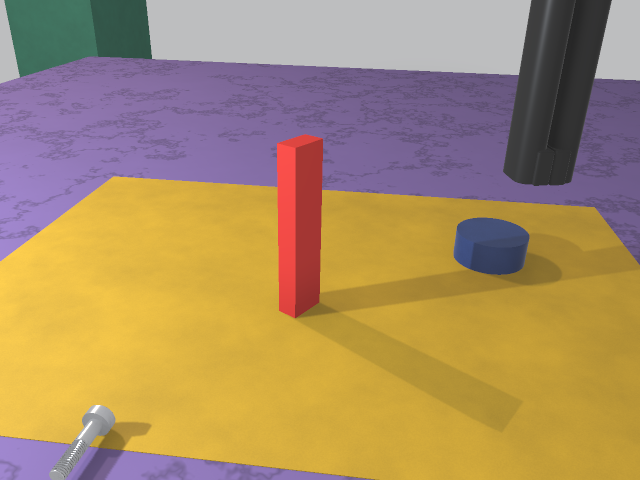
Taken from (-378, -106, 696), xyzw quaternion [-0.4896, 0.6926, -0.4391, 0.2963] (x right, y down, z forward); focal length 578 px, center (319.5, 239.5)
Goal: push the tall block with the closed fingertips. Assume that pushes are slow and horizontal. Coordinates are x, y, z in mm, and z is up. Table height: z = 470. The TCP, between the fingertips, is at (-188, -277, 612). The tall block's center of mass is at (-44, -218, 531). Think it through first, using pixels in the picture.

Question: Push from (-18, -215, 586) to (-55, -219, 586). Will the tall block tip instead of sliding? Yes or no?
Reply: Center of mass: (299, 229)
Path: (284, 139) to (309, 155)
The push is 116 mm up, and the edge of the base is 9 mm past the center of mass.
Tipping takes table friction over about 0.1, and most tables have more.
Answer: Yes
